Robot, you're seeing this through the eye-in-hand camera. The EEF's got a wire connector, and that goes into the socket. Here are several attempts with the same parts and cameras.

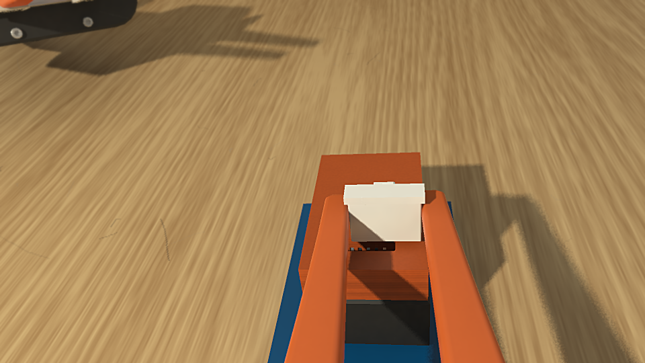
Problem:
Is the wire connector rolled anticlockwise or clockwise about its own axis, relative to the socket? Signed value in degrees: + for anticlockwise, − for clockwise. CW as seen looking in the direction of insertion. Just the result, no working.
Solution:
0

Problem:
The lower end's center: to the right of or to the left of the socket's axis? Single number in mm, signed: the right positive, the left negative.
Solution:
+6.6

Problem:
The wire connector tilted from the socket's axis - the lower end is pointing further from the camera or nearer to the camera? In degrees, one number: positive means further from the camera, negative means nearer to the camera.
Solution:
+1
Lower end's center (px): [386, 236]
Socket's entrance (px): [360, 244]

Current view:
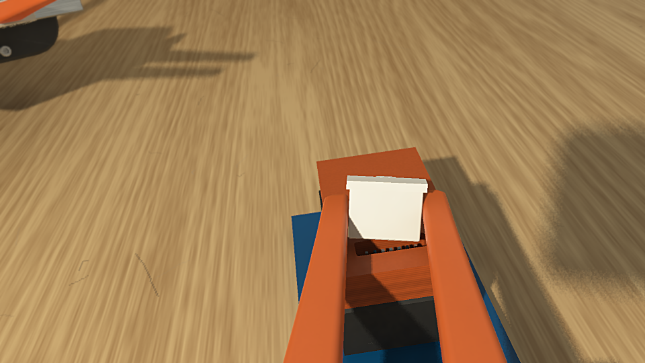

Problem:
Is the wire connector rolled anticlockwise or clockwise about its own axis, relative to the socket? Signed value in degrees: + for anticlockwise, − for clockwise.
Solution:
-10

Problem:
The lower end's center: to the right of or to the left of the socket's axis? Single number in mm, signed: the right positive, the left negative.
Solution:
-1.7

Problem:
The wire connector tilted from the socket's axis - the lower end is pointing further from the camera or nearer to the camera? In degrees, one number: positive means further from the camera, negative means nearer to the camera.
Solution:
-21
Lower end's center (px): [383, 237]
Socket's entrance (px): [390, 244]

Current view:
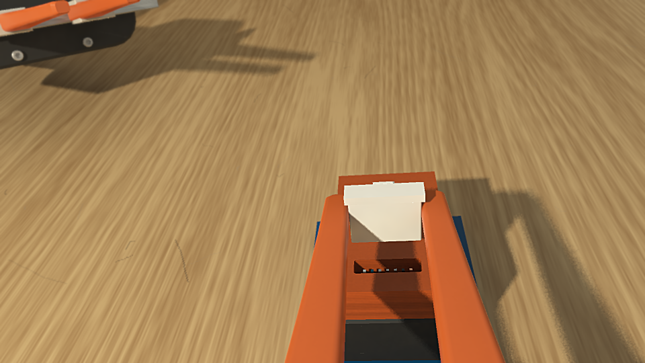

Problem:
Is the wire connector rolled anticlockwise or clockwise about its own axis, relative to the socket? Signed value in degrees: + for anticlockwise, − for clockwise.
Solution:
0

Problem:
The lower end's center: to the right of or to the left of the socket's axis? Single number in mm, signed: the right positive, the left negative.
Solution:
0.0

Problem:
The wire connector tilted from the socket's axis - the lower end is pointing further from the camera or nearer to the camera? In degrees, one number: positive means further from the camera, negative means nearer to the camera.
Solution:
0
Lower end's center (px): [386, 236]
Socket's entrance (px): [387, 265]

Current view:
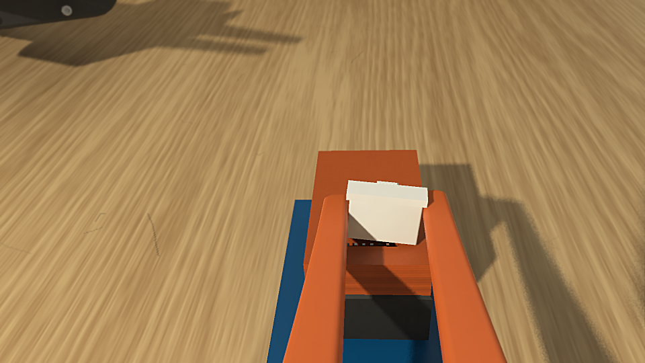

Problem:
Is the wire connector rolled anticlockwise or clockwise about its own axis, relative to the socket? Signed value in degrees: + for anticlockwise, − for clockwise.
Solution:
-4

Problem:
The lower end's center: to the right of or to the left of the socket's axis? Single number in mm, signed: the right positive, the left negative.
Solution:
+4.5

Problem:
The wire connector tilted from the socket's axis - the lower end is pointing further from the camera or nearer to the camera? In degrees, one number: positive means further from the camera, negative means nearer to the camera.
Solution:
0
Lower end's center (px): [381, 236]
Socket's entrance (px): [363, 239]

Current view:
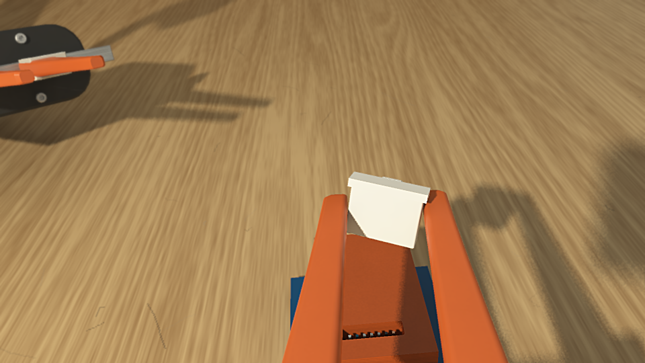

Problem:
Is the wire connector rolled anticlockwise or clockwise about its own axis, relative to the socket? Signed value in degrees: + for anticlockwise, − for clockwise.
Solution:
-21

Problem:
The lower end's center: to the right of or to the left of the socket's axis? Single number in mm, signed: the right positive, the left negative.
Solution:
+3.0

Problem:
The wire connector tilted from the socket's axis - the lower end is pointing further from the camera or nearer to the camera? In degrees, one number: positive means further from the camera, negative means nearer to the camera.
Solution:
-13
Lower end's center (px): [380, 237]
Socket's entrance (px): [371, 330]

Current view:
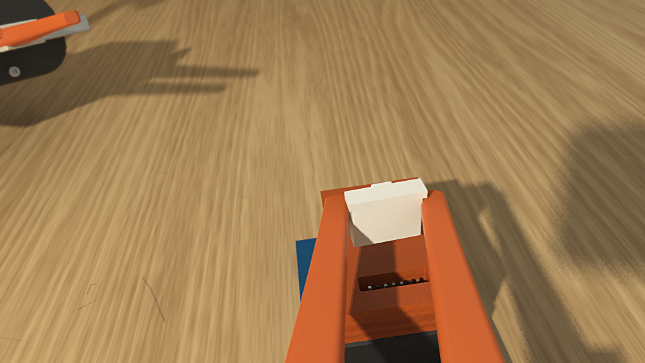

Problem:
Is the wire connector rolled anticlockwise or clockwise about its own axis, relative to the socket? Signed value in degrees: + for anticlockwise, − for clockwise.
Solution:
+5

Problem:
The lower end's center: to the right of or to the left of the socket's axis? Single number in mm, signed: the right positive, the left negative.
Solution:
-1.5

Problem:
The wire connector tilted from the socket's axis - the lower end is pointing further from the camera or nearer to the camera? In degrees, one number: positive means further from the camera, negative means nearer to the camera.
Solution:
+3
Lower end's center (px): [385, 235]
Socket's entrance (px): [393, 279]

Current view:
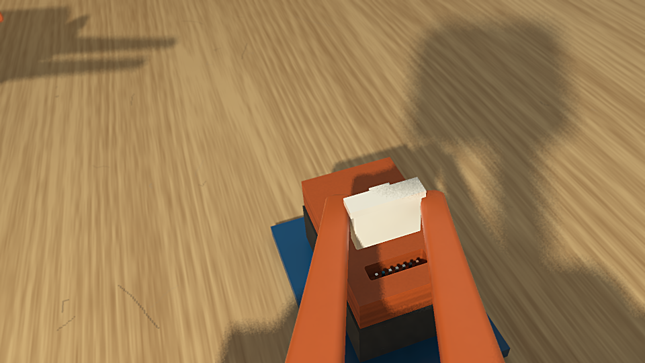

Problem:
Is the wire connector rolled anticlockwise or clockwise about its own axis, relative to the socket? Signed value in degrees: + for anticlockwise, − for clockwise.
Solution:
-2

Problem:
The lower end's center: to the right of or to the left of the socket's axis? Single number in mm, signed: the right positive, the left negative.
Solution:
-3.2

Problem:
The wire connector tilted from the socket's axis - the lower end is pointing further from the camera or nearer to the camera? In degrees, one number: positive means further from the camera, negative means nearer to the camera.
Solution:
+1
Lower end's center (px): [385, 234]
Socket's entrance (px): [397, 264]

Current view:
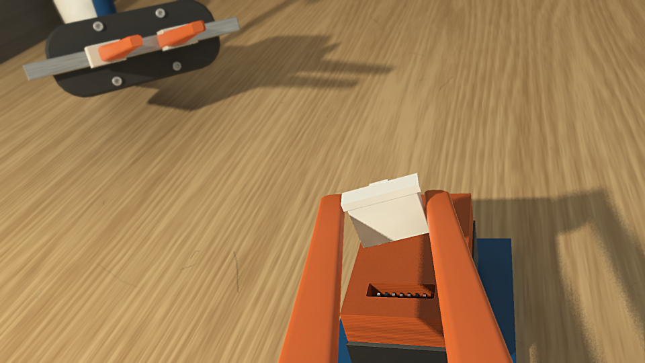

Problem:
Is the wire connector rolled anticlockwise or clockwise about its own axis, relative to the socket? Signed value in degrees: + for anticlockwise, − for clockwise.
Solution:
+11

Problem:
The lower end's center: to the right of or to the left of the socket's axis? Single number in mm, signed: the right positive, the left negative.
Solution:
+1.7

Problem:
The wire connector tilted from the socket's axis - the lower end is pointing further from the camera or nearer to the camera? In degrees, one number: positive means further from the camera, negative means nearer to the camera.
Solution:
-3
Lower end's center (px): [396, 235]
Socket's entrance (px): [400, 290]
